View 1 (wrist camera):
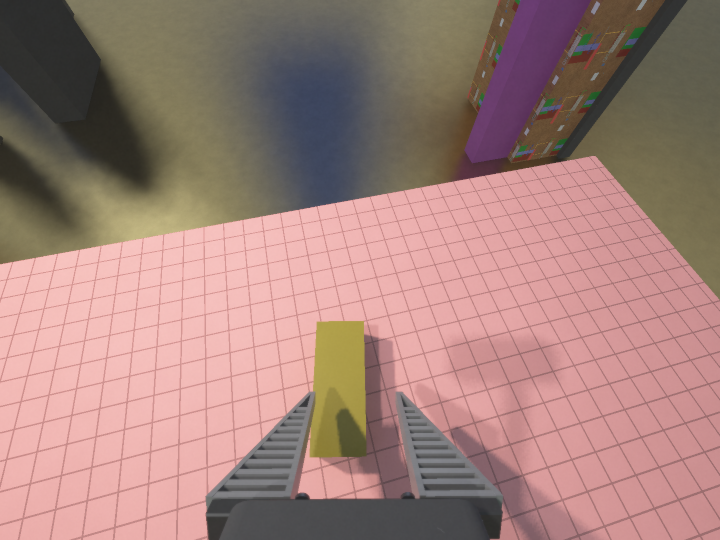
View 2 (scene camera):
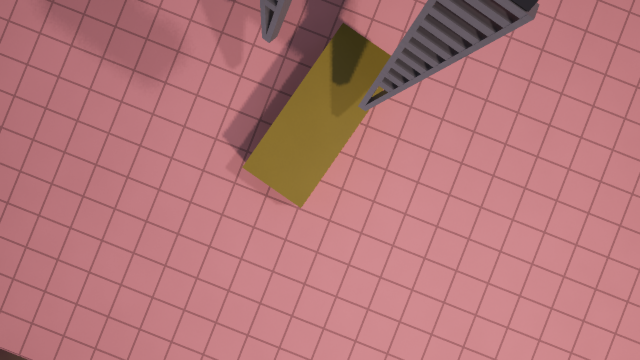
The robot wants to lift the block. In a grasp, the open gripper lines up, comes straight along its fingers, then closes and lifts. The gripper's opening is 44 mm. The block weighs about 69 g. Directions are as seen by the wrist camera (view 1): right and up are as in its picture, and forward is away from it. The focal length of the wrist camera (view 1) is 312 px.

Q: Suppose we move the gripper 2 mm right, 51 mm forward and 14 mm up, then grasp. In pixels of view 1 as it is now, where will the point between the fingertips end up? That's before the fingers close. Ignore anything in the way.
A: (359, 348)

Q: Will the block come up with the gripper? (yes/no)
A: no

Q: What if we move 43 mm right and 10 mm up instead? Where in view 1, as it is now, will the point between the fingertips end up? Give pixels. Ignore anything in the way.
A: (433, 378)

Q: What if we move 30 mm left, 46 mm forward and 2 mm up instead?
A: (313, 367)
